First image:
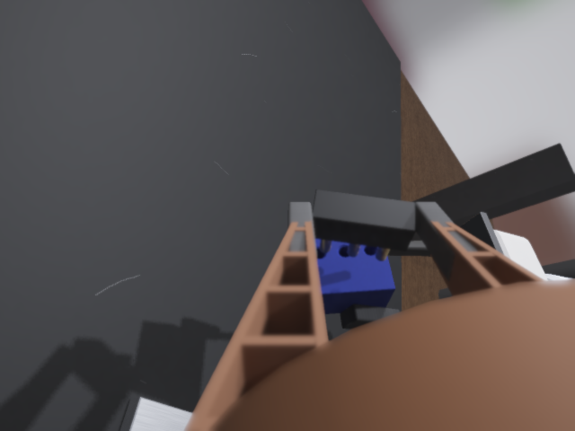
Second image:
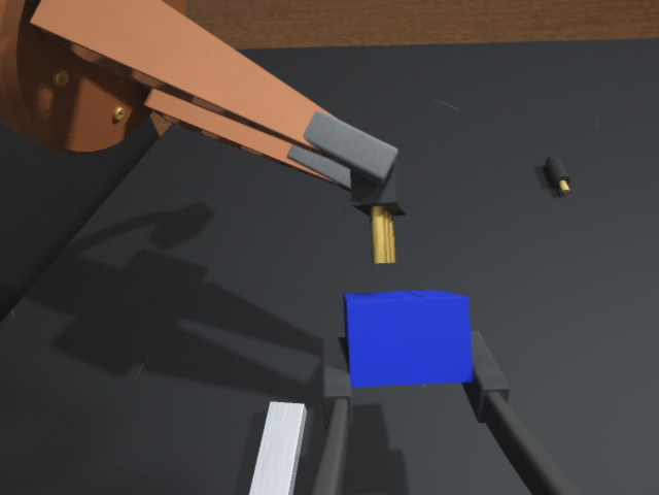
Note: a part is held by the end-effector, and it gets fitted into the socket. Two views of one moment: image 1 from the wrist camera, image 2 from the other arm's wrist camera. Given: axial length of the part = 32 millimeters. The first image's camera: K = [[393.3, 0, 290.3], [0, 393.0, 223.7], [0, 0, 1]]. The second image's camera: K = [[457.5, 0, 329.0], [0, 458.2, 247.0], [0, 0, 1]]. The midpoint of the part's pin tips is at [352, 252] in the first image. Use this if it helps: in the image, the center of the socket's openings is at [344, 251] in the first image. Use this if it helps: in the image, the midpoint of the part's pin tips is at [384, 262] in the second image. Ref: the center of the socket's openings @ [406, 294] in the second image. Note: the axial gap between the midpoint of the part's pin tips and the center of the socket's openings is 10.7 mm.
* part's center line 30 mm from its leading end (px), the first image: [363, 211]
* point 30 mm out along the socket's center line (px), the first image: [353, 213]
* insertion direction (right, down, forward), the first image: [0.00, 0.56, 0.83]
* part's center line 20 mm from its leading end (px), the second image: [381, 202]
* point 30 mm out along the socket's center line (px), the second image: [401, 204]
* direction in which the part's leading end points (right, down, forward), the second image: [0.05, 1.00, -0.04]
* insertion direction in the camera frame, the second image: [0.04, 1.00, -0.04]
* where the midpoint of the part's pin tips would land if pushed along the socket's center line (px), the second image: [386, 295]
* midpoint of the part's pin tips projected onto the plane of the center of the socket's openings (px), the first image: [349, 264]
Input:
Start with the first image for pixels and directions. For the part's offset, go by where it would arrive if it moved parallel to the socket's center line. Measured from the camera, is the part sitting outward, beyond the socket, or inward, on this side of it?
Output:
Inward
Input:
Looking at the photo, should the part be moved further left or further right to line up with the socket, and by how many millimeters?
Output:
Further left, 3.6 mm
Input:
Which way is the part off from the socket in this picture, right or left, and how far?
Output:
Right, 3.6 mm
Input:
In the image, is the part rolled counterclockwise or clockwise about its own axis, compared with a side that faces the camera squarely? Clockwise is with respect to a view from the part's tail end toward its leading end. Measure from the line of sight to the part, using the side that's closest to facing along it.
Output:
counterclockwise
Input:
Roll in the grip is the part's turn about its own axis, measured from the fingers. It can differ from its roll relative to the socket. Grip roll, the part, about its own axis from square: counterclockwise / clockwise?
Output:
clockwise
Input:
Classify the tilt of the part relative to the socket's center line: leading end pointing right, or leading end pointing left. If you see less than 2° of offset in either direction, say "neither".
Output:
neither
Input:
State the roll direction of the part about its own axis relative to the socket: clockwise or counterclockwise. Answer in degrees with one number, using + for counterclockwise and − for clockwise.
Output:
-14
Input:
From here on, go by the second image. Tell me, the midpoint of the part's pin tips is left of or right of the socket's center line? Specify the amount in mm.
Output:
left, 6.6 mm
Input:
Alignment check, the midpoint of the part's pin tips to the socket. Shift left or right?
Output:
right
